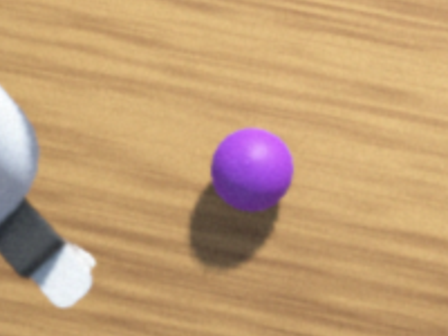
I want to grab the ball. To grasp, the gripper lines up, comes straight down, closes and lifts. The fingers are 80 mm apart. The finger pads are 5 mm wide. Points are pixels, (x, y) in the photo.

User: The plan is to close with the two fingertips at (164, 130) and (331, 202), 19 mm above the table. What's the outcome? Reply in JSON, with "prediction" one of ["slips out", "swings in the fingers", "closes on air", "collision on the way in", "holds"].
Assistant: {"prediction": "holds"}
